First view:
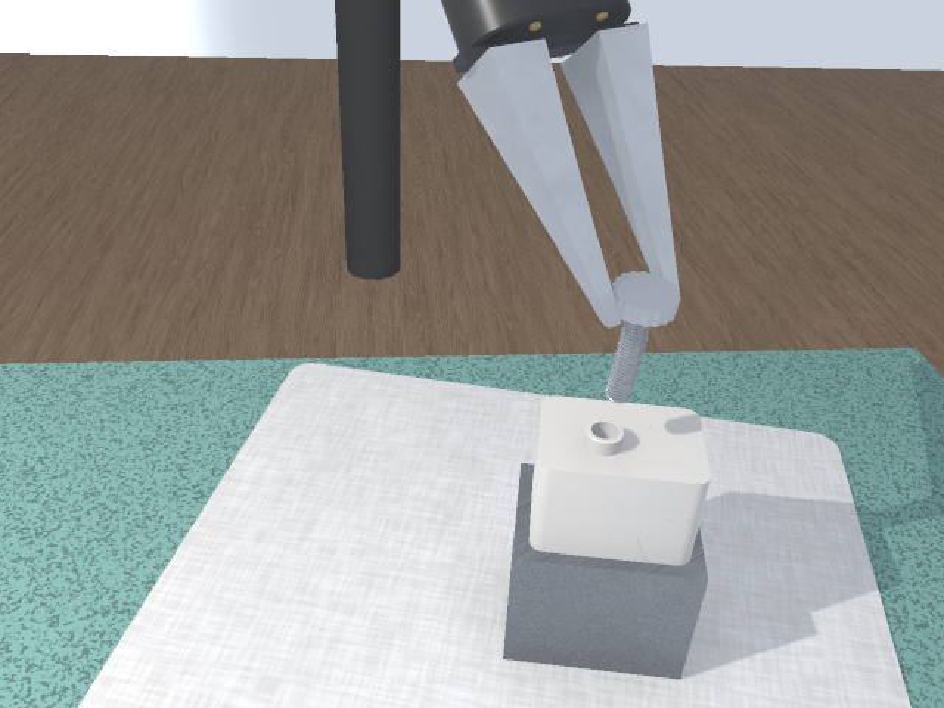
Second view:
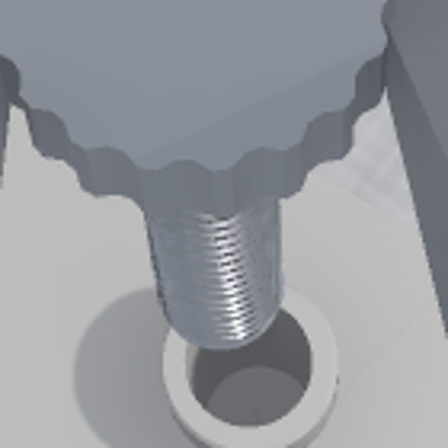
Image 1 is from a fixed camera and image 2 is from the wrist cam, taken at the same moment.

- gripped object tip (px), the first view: (617,395)
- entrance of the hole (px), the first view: (605,430)
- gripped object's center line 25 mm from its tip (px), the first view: (628,354)
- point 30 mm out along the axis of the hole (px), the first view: (613,378)
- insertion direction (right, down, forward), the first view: [-0.04, 0.84, 0.55]
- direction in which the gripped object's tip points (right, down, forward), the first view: [-0.09, 0.76, 0.65]
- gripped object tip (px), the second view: (220,292)
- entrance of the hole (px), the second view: (248,362)
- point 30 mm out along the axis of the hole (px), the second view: (236,295)
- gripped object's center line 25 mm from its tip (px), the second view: (209,184)
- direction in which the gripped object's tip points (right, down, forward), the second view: [0.06, 0.54, 0.84]
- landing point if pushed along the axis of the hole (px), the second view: (230,340)
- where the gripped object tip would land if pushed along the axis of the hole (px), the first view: (611,432)
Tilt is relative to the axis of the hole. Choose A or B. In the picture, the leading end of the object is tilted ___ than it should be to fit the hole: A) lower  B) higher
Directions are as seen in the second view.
A
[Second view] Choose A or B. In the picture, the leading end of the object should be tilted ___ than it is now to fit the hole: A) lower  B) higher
B
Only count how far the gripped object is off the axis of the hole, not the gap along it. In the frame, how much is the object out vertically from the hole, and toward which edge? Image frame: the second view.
2.2 mm, toward the top edge
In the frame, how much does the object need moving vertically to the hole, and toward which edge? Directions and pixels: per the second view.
2.2 mm, toward the bottom edge
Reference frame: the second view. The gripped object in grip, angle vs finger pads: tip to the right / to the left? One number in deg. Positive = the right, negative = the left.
1
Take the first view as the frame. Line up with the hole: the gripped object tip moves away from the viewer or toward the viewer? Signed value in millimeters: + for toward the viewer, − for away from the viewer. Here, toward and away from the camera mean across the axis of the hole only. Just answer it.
-0.5
